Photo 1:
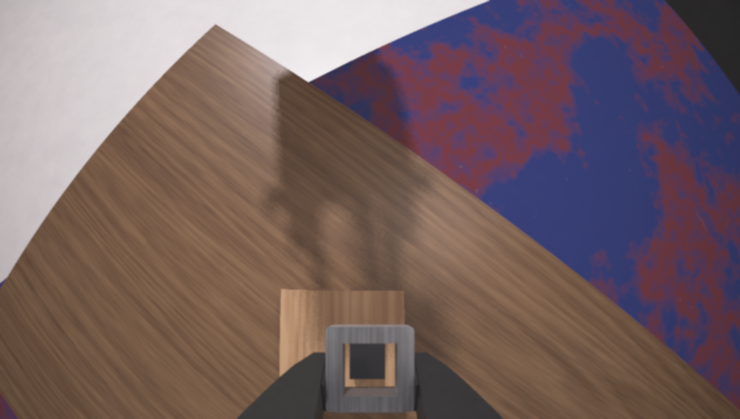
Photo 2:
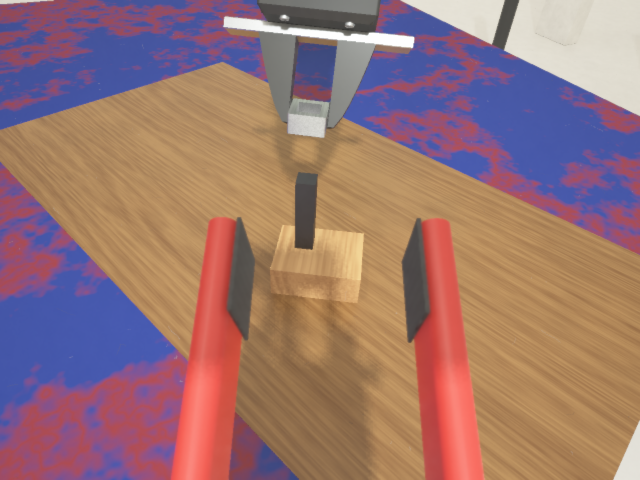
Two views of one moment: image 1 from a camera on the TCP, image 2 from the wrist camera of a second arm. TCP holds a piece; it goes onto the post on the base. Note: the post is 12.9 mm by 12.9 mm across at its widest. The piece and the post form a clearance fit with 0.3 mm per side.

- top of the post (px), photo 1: [367, 361]
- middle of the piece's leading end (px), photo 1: [370, 363]
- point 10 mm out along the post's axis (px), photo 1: [368, 364]
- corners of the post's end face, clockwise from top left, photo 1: [349, 344], [385, 344], [385, 379], [349, 379]
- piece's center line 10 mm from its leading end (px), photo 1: [370, 369]
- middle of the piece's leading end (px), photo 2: [308, 127]
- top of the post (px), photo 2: [306, 178]
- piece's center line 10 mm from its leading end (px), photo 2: [309, 111]
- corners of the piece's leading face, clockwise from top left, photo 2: [292, 117], [328, 121], [324, 138], [286, 133]
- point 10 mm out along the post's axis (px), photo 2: [307, 165]
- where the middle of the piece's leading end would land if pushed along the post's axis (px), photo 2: [306, 181]
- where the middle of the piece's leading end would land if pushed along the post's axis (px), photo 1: [366, 354]

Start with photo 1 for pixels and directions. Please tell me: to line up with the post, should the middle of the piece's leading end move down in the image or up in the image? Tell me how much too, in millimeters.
down, 2.8 mm

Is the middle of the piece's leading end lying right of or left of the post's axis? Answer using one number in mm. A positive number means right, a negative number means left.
-0.2

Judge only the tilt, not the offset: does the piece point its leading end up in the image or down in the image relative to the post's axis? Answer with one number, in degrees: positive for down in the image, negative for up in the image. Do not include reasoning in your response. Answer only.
-2

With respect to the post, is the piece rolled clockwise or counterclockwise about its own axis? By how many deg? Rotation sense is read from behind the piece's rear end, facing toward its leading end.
0°

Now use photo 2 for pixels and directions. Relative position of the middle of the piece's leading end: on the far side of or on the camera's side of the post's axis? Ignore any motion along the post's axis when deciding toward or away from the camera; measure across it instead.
camera's side

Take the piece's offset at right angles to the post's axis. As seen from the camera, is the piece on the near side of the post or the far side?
near

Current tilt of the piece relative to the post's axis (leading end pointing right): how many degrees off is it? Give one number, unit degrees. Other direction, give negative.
-2
